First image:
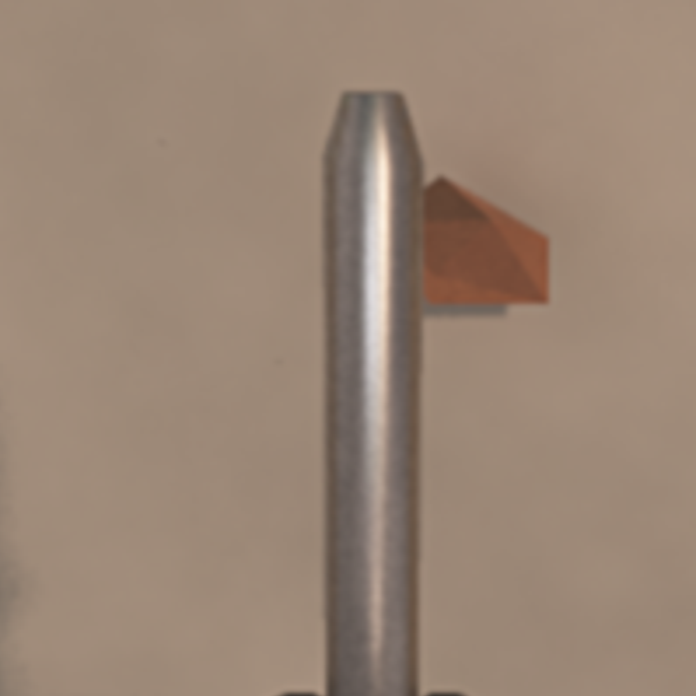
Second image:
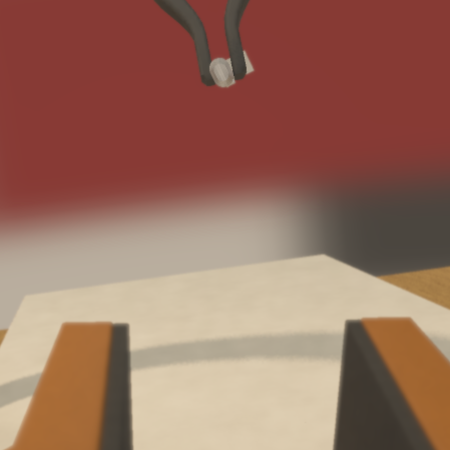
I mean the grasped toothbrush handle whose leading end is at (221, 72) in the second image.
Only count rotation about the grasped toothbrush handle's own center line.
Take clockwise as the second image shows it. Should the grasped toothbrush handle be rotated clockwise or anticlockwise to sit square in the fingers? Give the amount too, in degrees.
Clockwise, 15.6°
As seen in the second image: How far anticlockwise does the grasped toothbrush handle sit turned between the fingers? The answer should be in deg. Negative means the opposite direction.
15.6
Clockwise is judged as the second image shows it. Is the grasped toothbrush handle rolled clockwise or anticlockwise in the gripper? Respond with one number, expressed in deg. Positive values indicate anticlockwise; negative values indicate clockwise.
15.6
